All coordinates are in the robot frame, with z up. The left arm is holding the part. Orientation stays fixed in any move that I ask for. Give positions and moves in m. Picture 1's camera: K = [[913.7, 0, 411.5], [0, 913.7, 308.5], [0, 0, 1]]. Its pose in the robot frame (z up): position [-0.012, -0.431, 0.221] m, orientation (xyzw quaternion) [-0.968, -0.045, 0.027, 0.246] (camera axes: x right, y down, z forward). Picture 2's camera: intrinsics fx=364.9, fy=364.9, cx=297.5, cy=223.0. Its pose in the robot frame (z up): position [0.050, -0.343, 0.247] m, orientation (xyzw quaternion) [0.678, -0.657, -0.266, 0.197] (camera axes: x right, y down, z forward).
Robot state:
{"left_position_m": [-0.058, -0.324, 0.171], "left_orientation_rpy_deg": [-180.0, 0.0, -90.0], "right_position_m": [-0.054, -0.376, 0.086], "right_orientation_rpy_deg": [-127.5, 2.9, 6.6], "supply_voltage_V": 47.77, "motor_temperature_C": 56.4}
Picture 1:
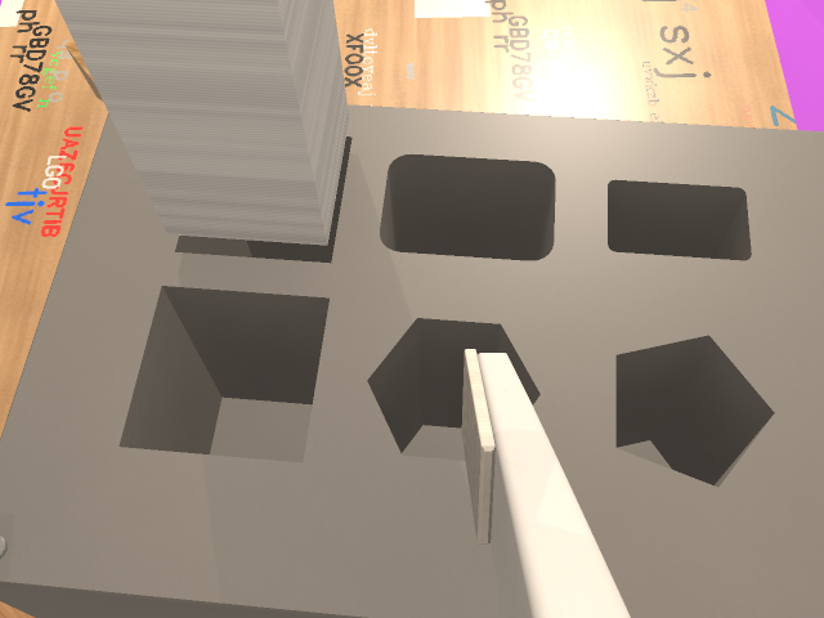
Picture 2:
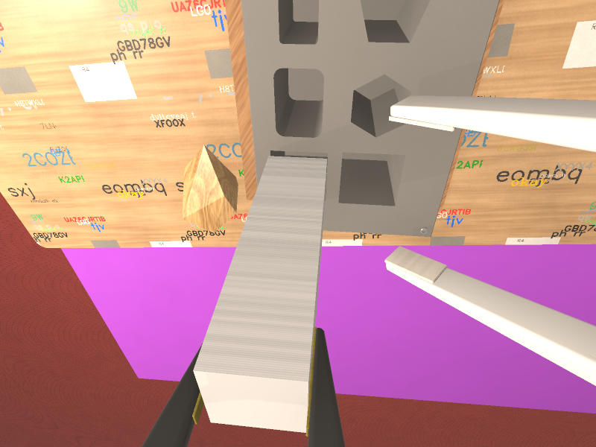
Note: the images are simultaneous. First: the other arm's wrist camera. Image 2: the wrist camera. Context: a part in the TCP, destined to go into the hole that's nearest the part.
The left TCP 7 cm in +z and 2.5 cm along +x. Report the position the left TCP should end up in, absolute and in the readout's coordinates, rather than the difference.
[-0.033, -0.324, 0.241]
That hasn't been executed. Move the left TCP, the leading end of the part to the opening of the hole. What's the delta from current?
[0.000, 0.000, -0.006]
